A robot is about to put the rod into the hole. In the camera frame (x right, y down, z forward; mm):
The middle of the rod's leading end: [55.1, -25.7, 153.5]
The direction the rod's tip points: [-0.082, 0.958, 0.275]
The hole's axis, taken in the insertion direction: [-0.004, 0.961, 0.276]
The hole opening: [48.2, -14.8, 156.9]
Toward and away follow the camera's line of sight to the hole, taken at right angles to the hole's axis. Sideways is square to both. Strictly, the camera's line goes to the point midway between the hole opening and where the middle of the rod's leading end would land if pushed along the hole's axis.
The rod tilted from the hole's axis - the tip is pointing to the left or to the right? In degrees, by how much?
left, 4°
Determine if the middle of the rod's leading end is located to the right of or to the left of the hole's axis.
right
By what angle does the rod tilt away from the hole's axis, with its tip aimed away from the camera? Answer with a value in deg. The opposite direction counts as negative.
-1
